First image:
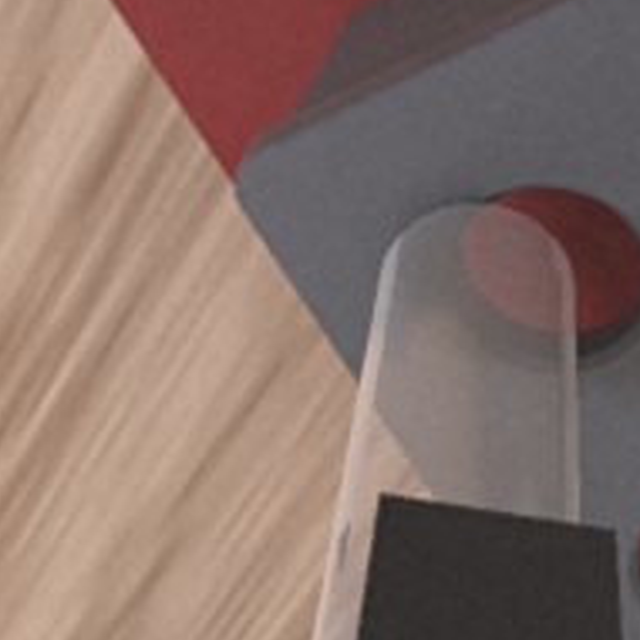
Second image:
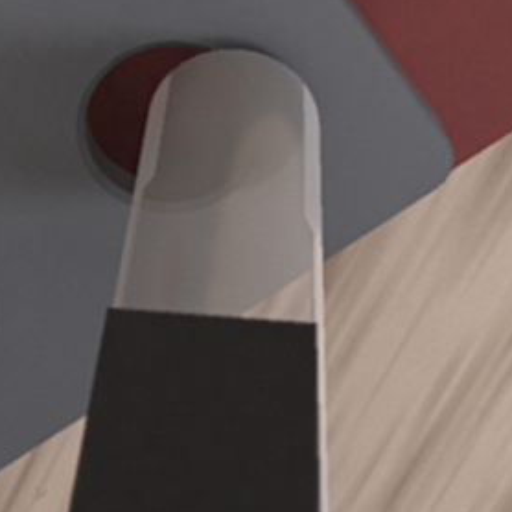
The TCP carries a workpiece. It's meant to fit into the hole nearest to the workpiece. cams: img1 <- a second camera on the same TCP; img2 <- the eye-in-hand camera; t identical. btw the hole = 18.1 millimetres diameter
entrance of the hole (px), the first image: [550, 280]
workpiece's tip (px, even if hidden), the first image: [477, 285]
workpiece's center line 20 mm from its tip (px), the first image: [467, 400]
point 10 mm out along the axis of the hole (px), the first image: [537, 338]
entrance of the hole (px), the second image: [170, 129]
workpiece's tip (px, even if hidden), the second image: [233, 122]
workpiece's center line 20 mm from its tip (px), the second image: [225, 222]
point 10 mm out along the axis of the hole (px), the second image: [173, 171]
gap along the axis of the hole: 1 mm
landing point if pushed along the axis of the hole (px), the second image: [233, 117]
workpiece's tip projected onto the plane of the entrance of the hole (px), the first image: [478, 279]
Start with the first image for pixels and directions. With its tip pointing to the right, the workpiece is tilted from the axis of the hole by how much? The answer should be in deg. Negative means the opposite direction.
-6
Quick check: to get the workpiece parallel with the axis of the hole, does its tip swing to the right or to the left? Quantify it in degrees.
6 degrees right
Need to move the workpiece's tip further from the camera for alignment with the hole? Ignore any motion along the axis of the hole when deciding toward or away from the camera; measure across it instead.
no
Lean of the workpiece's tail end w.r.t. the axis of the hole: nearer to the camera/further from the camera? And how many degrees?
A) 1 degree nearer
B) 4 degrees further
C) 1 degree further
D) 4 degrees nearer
D
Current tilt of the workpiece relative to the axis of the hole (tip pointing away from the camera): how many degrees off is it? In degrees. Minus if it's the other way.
4
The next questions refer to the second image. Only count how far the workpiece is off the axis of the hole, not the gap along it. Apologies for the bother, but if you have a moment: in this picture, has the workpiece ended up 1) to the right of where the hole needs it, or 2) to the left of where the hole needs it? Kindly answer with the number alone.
1
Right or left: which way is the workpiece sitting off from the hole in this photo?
right
